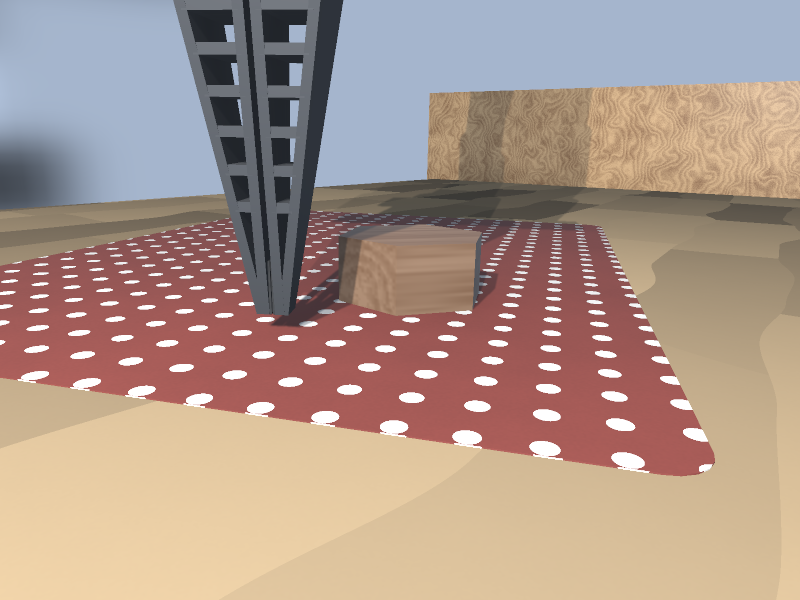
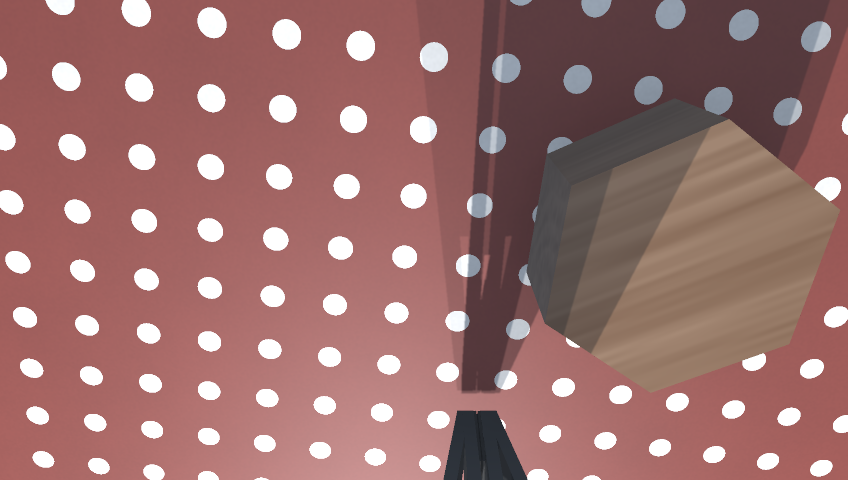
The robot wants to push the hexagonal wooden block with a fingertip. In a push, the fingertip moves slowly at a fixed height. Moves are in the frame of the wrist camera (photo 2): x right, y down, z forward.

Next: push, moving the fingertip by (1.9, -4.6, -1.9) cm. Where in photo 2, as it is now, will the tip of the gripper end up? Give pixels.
(582, 220)

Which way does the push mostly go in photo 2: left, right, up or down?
up

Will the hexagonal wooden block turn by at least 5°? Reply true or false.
true
